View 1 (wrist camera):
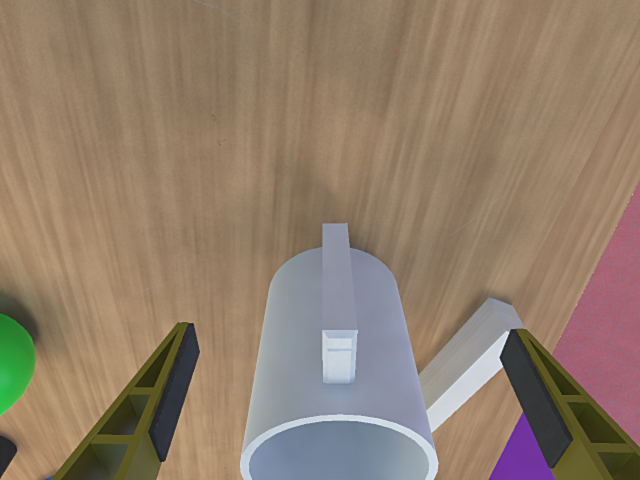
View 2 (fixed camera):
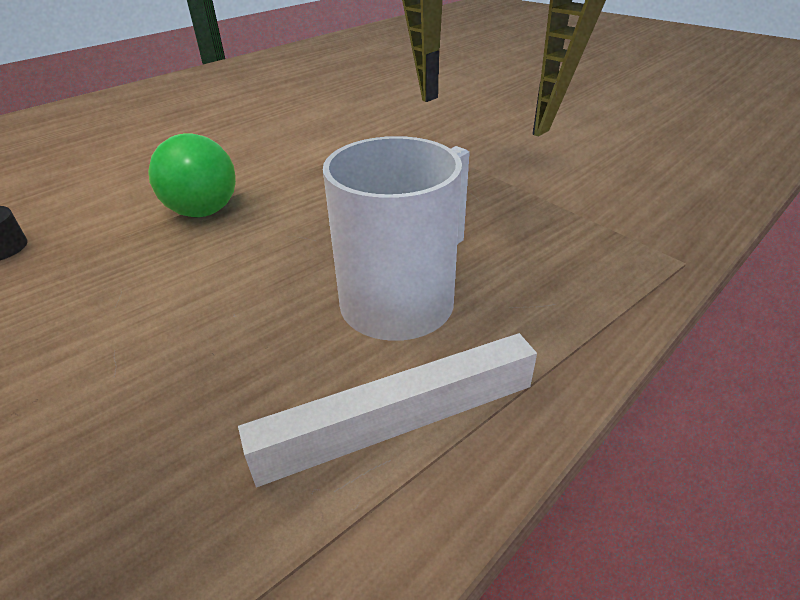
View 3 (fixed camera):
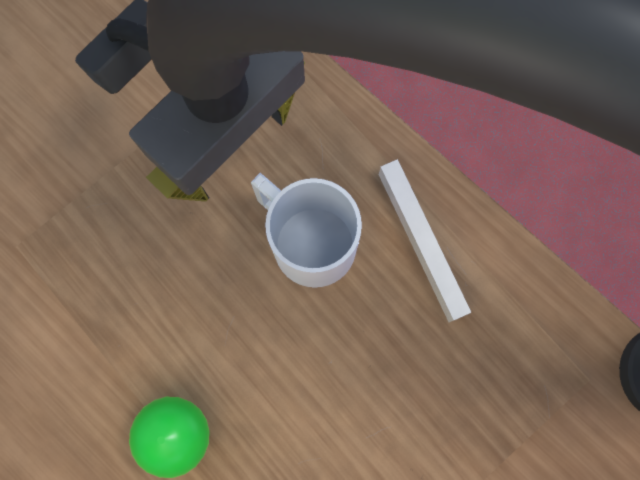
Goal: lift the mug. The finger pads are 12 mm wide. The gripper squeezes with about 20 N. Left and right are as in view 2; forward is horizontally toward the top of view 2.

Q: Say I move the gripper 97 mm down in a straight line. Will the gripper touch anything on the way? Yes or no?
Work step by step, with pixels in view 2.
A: Path of the gripper's tip: (481, 114) to (471, 239)
Height above the table: 108 mm to 11 mm
Nothing is in the way.
Answer: No
